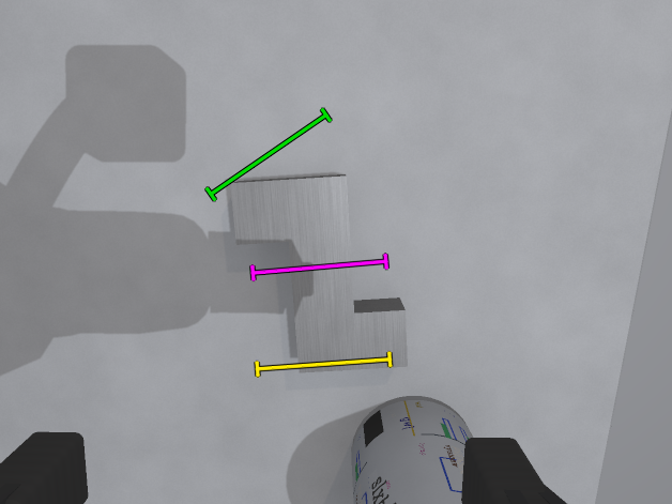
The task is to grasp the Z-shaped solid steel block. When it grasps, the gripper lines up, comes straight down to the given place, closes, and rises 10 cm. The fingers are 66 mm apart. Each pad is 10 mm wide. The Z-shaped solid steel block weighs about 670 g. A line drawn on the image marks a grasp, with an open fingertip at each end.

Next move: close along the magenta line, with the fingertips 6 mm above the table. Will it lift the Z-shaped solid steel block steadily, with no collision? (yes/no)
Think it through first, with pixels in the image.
Open fingertips: (252, 272) and (386, 261)
Way in: clear.
The fingers overlap it by 16 mm from their tips.
Width at the pads: 28 mm
Once gripped, the pads press on it head-on.
Weight: about 670 g
Center of mass: (322, 272), 2 mm horizontally from the middle of where it's gripped
The pads can hold that.
Answer: yes
